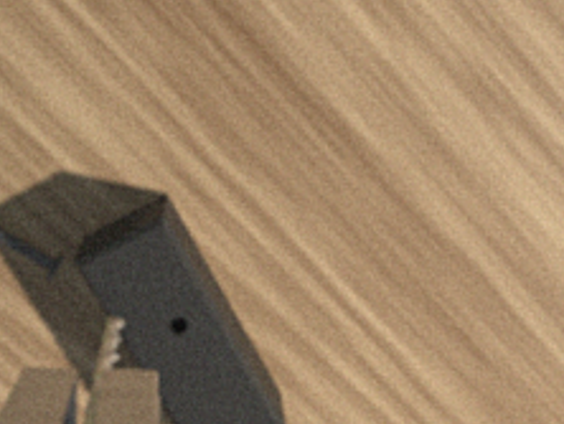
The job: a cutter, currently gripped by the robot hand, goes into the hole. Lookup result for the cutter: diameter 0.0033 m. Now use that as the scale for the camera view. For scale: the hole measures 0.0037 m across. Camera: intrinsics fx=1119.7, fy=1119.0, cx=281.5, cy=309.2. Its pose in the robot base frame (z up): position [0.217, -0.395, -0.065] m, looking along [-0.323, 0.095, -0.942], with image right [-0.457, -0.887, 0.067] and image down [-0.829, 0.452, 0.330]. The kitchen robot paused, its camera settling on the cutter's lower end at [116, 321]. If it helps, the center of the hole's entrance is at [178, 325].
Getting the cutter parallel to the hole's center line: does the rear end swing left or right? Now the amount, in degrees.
0 degrees

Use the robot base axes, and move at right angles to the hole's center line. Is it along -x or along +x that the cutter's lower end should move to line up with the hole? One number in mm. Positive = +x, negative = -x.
-11.1

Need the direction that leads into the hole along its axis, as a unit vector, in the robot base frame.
[0.00, 0.00, -1.00]

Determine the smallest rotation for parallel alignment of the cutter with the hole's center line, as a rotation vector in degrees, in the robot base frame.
[0, 0, 0]

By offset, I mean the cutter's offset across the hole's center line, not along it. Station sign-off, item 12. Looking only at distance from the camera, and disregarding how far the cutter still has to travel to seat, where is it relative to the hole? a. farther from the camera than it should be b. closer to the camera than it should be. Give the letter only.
b

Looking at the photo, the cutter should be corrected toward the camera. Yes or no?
No

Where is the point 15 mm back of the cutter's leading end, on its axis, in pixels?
[109, 352]

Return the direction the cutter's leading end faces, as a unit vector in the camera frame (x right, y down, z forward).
[-0.07, -0.33, 0.94]

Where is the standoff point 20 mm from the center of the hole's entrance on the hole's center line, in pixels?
[176, 364]

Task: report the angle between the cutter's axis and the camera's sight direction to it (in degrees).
20 degrees

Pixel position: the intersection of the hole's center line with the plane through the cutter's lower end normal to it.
[177, 356]

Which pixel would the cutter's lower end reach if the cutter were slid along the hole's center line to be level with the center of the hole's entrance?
[122, 292]

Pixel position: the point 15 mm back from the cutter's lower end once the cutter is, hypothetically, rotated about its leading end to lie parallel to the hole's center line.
[109, 352]
